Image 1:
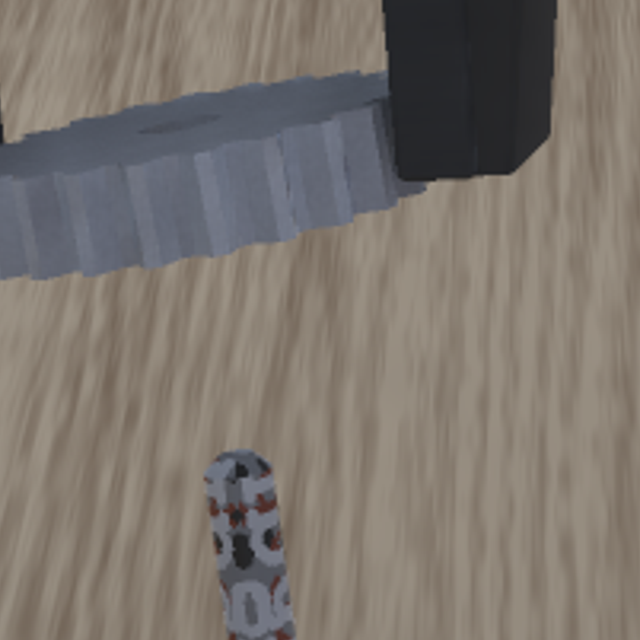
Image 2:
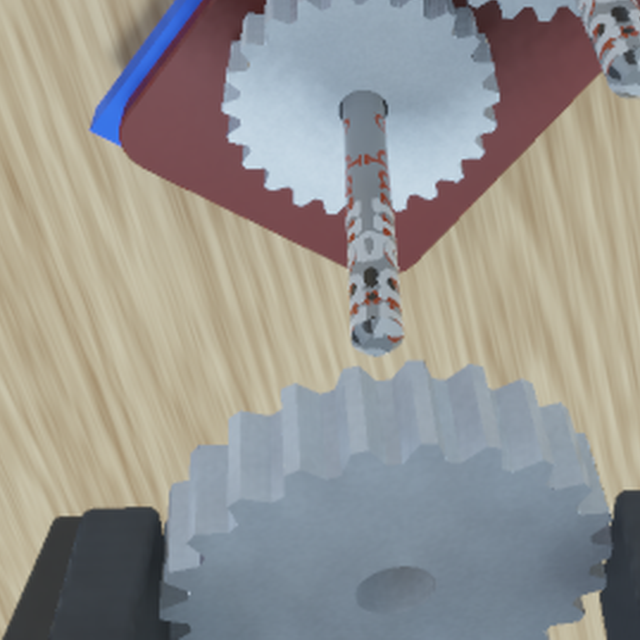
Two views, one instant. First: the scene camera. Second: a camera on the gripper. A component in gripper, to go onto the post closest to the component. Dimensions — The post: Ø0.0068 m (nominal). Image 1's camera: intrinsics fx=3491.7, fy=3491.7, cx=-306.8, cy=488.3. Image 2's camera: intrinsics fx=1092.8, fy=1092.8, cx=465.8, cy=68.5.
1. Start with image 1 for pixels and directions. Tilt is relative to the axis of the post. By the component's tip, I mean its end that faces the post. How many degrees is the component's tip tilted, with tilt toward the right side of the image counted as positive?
3°
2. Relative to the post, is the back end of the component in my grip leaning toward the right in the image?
No
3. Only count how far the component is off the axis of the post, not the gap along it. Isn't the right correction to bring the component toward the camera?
No
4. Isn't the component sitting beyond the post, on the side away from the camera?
No
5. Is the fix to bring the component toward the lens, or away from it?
Away from the lens, 1.6 mm.
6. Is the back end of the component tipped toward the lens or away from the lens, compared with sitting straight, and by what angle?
Away from the lens, 2°
